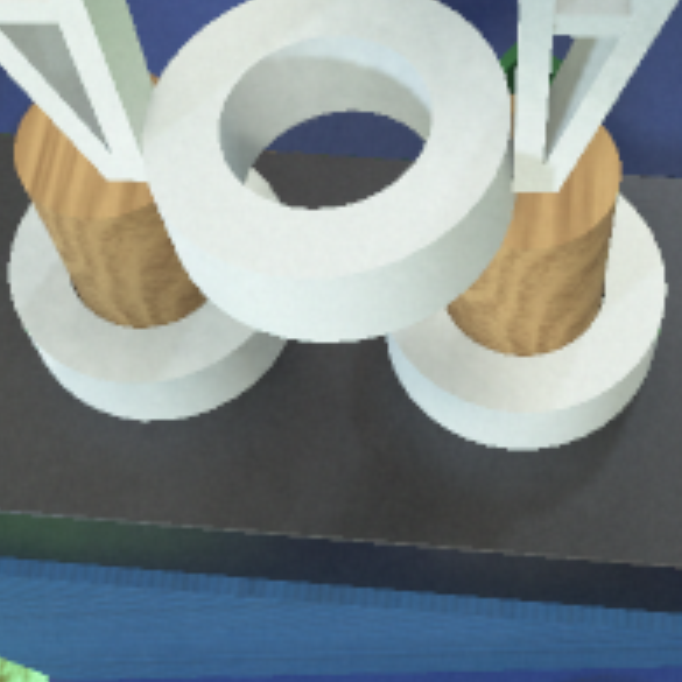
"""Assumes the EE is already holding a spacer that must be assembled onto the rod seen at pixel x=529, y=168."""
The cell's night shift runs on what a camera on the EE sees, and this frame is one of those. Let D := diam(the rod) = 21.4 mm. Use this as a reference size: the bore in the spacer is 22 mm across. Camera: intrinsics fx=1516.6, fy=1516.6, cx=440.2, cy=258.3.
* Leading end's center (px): (342, 191)
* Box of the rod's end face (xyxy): [437, 93, 620, 248]
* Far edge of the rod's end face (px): (523, 93)
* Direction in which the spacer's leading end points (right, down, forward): [0.08, 0.53, 0.85]
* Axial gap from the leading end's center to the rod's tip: 9 mm
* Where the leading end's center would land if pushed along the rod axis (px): (348, 232)
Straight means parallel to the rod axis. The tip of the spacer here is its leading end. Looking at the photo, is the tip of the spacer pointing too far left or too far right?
It's pointing too far right.
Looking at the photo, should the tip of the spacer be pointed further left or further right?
It should be pointed further left.
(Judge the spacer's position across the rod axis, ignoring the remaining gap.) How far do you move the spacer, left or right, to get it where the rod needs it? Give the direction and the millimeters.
21 mm right
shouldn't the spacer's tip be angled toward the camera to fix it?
no
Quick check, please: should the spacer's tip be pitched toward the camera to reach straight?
No
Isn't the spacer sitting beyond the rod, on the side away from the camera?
No
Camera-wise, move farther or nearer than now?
Farther
